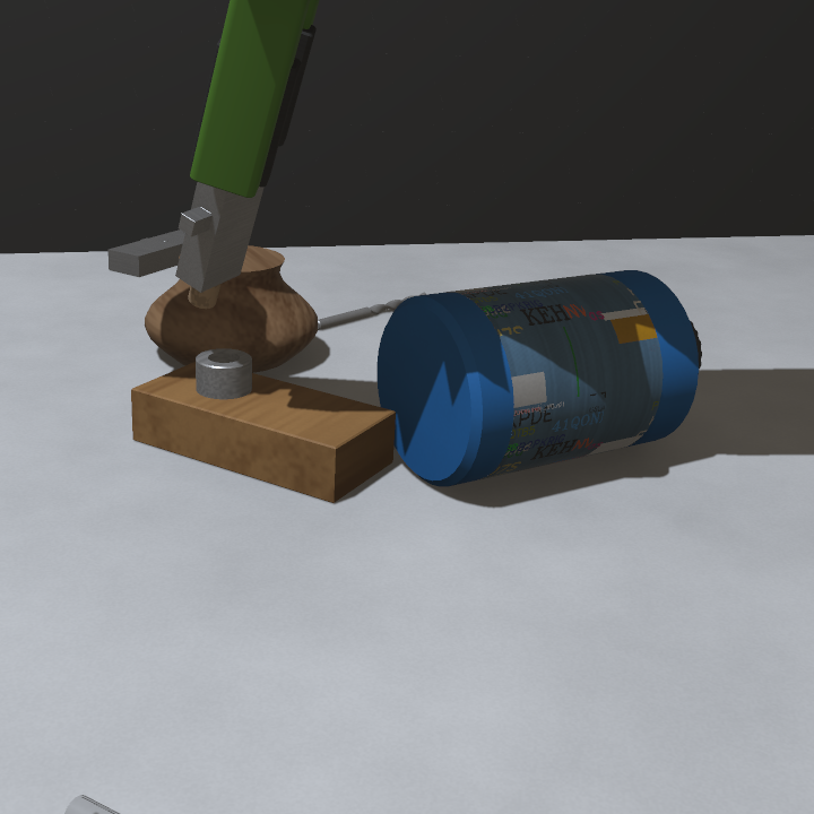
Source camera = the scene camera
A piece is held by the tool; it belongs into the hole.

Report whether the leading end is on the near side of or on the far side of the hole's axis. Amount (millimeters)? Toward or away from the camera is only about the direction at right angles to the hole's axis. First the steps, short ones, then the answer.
Leading end at [201, 301], hole at [223, 357]
Gap along the axis ≈ 15.8 mm
Pushed straight in, it lands at [202, 356]
Its miss has a component of 1.3 px to the far side
Scale that way ≈ 1.24 px/mm
Offset = 1.3 / 1.24 = 1.0 mm
So: 1.0 mm to the far side

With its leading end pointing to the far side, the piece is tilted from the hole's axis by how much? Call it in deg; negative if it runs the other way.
16

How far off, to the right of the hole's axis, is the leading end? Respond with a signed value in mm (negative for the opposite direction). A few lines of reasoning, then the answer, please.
Leading end at [201, 301], hole at [223, 357]
Gap along the axis ≈ 15.8 mm
Pushed straight in, it lands at [202, 356]
Its miss has a component of 21.4 px left
Scale that way ≈ 3.69 px/mm
Offset = 21.4 / 3.69 = 5.8 mm
So: -5.8

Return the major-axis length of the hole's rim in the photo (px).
32

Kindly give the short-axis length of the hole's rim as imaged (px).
11

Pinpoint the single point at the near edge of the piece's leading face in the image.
[200, 308]

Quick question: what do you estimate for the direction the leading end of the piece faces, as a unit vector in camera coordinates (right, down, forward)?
[-0.31, 0.77, 0.56]

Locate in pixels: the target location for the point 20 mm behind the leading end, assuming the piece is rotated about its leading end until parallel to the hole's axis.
[200, 228]
